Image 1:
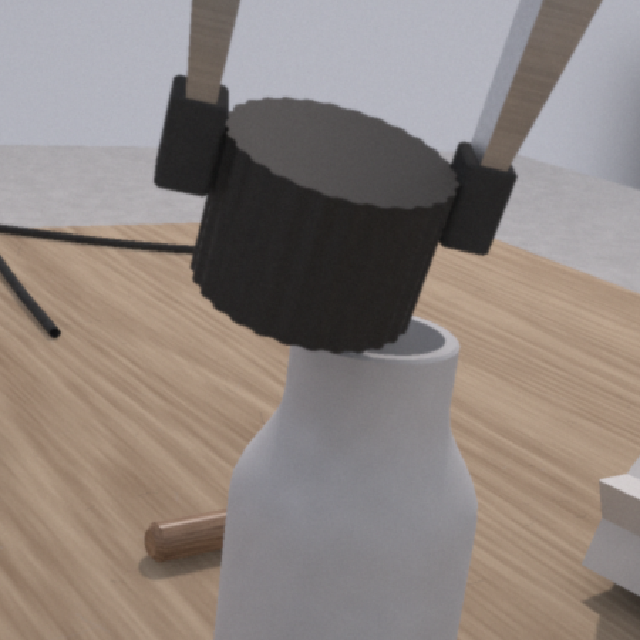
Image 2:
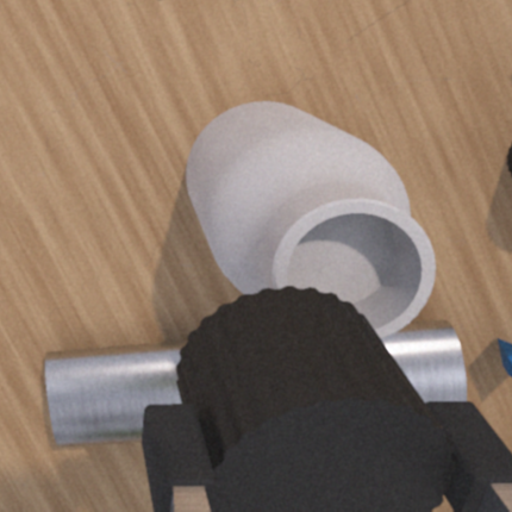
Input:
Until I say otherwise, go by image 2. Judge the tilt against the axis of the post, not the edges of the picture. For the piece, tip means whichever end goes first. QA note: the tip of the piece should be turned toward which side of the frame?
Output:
Right
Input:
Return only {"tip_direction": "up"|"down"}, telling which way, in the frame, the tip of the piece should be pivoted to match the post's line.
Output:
{"tip_direction": "down"}
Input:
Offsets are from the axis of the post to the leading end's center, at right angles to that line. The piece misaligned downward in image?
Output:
Yes
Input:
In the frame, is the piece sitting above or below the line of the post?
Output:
Below
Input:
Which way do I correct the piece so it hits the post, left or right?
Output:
right
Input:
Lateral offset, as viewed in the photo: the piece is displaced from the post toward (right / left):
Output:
Left
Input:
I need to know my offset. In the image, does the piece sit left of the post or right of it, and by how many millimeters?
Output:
Left of it, 18.3 mm
